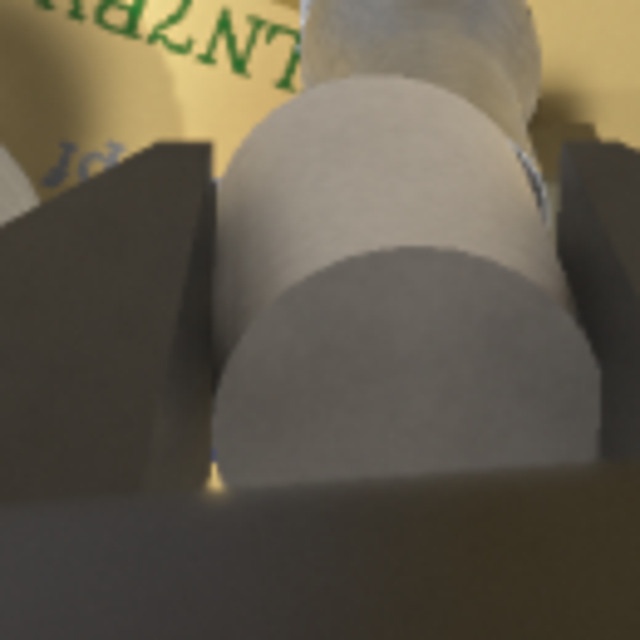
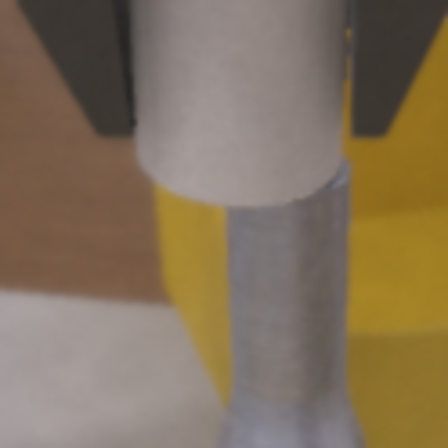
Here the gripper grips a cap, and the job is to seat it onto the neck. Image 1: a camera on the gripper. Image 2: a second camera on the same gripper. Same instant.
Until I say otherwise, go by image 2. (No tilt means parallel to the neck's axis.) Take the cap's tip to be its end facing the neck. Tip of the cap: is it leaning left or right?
Left.
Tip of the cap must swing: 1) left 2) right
2
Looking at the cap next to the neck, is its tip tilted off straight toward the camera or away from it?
Its tip is tilted off away from the camera.
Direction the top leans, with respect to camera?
Toward the camera.
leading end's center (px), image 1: (372, 225)
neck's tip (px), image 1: (447, 218)
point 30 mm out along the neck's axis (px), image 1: (491, 469)
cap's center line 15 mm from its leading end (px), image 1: (396, 353)
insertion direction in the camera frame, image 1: [0.00, -0.18, 0.98]
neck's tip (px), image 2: (286, 166)
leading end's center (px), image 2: (239, 156)
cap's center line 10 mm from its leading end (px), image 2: (240, 30)
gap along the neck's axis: 0.9 mm
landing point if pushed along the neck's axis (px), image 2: (239, 166)
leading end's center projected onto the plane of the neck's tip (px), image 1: (372, 220)
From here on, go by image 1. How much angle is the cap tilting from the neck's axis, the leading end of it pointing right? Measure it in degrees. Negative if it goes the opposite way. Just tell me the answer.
-2.4
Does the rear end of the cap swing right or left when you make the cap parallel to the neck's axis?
left
